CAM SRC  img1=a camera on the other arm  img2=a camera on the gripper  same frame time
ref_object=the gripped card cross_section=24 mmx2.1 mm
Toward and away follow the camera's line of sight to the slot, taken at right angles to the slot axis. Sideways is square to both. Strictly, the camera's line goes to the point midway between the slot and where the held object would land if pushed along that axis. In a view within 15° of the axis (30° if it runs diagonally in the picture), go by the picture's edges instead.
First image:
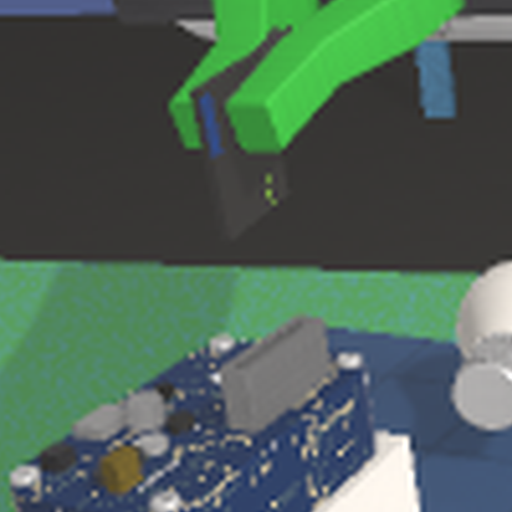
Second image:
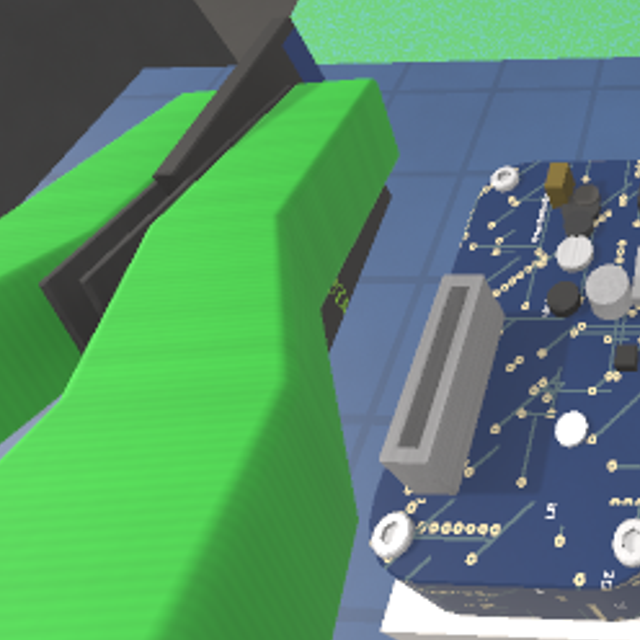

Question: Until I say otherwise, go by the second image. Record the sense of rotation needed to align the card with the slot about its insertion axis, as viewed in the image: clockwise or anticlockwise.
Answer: clockwise

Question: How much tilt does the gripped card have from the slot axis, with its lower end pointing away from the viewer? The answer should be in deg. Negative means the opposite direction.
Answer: -4

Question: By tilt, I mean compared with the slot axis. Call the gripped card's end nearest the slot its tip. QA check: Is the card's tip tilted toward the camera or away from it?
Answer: The tip is tilted 4° toward the camera.
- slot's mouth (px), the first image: (272, 343)
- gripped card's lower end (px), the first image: (256, 217)
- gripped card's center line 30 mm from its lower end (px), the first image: (228, 79)
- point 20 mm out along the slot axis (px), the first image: (256, 256)
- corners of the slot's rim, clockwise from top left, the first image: (231, 367), (299, 319), (311, 320), (243, 368)
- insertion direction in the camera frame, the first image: [0.09, 0.92, 0.39]
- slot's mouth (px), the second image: (436, 359)
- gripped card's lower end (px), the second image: (355, 270)
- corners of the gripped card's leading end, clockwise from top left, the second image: (378, 198), (392, 197), (327, 359), (309, 361)
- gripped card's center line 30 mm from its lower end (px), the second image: (238, 99)
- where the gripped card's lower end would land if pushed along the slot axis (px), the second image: (429, 367)
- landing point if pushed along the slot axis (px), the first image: (278, 341)

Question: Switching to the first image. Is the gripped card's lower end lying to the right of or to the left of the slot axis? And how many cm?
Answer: right, 0.13 cm

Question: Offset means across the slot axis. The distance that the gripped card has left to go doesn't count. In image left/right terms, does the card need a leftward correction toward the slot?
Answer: Yes
